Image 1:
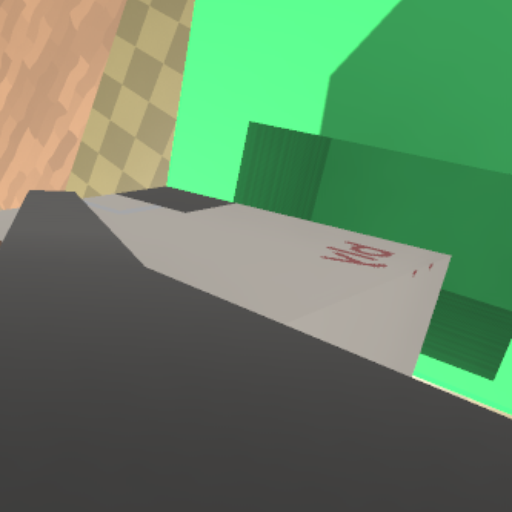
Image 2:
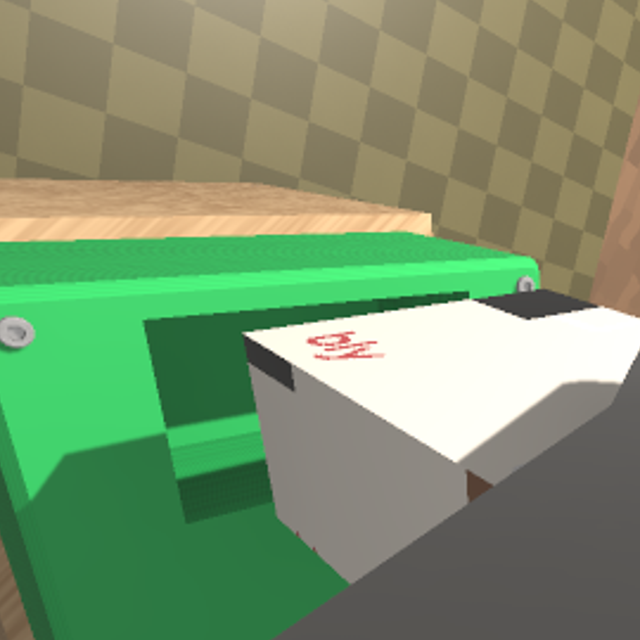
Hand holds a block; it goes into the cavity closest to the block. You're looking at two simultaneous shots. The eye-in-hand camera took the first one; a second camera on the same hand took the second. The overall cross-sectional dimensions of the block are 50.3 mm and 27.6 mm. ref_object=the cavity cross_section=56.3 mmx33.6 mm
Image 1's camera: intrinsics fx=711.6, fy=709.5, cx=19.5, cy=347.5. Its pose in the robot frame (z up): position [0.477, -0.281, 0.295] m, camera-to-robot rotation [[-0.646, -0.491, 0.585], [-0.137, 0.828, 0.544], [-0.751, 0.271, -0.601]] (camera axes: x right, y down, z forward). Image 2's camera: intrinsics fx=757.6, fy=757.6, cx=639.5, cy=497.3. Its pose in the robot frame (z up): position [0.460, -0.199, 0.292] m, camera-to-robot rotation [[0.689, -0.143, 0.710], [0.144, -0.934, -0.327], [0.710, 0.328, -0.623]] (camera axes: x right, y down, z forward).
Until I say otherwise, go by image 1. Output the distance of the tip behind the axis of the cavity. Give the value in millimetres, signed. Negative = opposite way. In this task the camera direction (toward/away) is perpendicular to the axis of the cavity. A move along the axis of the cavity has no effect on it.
+6.3

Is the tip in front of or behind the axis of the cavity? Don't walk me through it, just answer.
Behind

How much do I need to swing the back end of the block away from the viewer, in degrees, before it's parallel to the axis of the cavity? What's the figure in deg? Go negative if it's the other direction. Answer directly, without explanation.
+2

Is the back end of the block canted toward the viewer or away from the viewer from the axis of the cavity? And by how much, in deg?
Toward, 2°

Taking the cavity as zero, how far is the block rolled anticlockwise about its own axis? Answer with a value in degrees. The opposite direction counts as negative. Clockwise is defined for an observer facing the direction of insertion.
+2

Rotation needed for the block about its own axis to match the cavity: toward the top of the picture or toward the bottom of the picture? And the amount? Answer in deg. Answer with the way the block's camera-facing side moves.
Down, 2°

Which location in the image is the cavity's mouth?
(361, 241)

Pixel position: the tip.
(273, 293)

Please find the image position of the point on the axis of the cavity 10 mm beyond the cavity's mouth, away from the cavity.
(335, 251)

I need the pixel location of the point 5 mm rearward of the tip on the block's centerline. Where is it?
(257, 299)

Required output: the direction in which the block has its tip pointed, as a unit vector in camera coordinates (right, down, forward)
[0.75, -0.23, 0.62]

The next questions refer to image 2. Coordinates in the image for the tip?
(419, 392)

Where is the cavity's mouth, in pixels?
(339, 397)

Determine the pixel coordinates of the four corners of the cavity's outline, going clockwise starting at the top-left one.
(142, 319), (468, 290), (474, 450), (185, 524)

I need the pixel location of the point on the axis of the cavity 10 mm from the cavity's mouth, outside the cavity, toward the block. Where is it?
(366, 411)

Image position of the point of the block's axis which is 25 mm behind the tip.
(513, 442)

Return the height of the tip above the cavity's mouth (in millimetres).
23.1 mm

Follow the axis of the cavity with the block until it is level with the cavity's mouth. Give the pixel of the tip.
(351, 361)

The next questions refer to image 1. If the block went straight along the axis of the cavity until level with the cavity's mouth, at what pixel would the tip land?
(337, 267)
